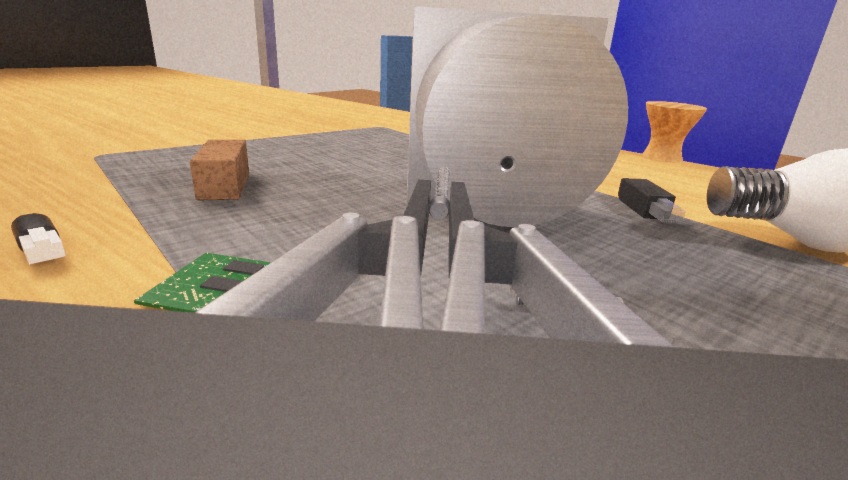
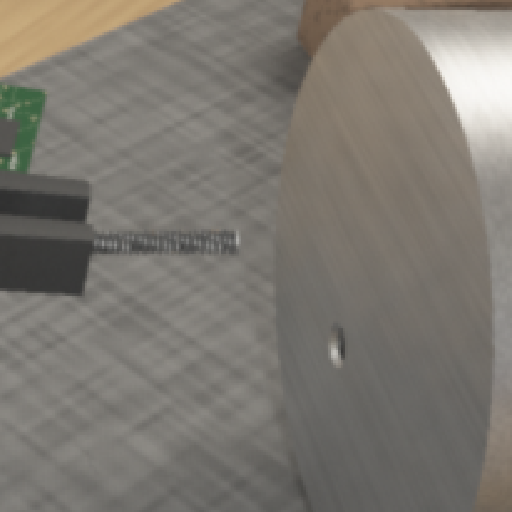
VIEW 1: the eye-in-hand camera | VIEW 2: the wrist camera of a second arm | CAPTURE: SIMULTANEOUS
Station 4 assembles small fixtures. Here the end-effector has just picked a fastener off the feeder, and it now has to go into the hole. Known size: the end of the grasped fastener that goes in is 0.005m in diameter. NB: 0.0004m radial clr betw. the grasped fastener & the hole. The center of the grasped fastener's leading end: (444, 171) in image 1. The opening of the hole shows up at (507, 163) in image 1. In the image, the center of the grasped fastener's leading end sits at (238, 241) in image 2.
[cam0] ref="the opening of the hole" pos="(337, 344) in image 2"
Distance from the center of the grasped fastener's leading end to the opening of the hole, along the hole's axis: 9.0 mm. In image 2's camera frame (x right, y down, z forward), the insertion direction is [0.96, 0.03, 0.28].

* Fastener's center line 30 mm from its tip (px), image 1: (440, 201)
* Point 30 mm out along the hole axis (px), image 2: (165, 351)
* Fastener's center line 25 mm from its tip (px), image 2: (100, 243)
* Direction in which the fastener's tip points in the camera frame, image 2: [1.00, 0.00, 0.08]
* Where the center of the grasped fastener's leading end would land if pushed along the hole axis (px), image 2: (285, 240)
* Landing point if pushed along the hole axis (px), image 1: (441, 166)
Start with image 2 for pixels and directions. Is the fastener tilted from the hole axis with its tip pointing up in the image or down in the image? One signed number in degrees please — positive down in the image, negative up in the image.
1
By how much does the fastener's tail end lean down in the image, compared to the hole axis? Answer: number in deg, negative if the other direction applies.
-1
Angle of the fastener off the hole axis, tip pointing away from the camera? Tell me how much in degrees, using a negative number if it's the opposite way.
-12
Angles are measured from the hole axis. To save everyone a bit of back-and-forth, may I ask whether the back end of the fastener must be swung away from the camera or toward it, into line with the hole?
Toward
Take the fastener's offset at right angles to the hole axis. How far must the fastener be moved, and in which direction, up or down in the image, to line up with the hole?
18.2 mm down
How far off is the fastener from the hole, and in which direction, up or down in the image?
18.2 mm up
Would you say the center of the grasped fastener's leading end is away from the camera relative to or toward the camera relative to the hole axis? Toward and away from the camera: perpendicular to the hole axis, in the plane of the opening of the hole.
Away
